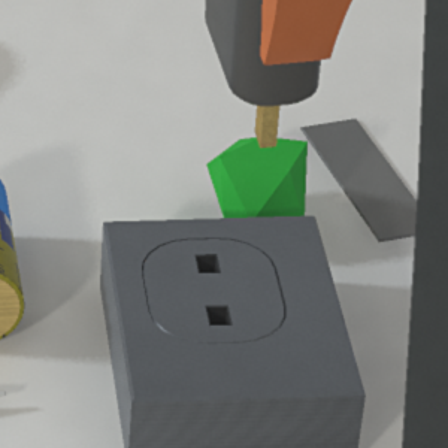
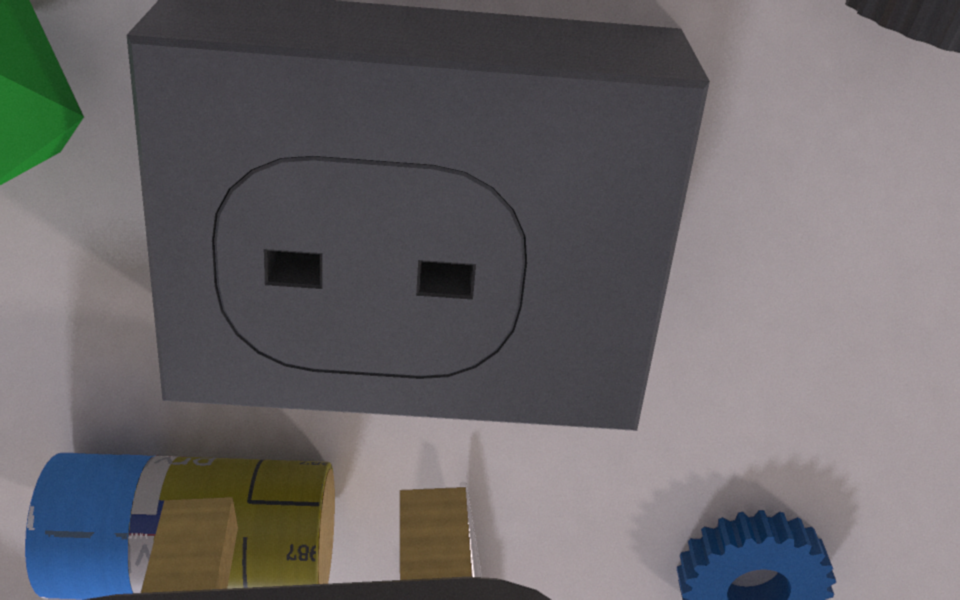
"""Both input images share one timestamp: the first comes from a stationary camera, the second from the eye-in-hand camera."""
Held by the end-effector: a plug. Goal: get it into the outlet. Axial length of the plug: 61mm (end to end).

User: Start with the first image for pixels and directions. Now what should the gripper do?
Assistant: Tilt the plug's back end 4 deg further from the camera, pivoting on its tip. Twist it 5 deg clockwise, as seen from its back end. Shift the plug 6.7 mm to the left and 1.6 mm nearer to the camera. Then slide it straight in.
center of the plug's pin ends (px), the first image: [255, 113]
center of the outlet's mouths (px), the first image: [213, 289]
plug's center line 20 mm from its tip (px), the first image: [260, 48]
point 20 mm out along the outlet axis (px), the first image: [218, 228]
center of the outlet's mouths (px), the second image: [369, 274]
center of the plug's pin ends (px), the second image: [318, 505]
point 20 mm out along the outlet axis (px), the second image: [356, 354]
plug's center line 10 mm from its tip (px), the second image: [311, 586]
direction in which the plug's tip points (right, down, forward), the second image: [-0.07, -0.55, 0.83]
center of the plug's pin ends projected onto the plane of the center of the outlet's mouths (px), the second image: [369, 232]
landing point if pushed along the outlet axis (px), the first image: [238, 287]
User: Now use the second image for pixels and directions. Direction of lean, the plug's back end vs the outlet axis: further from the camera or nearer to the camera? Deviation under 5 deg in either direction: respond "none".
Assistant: none
